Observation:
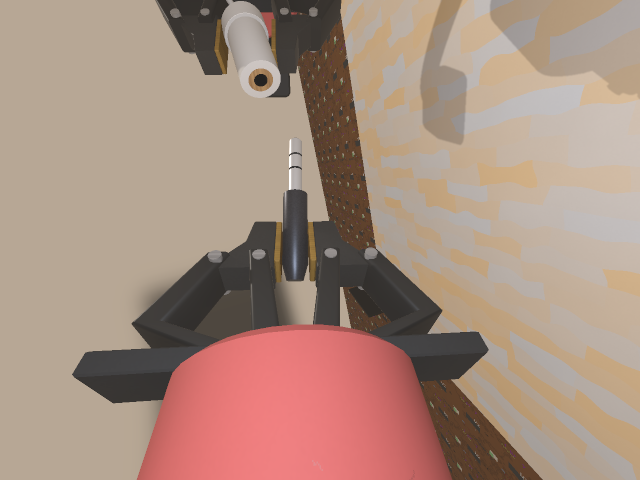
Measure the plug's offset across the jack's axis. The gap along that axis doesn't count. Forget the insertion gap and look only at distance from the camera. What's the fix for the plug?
Move it toward the camera.
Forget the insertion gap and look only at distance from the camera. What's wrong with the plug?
Too far from the camera.
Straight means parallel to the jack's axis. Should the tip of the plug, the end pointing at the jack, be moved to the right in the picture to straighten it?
No
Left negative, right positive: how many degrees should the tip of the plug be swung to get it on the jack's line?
-16°
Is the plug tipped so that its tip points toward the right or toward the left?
Its tip points toward the right.
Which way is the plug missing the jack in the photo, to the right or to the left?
It's missing it to the right.
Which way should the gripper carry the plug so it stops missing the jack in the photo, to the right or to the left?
It should carry it to the left.
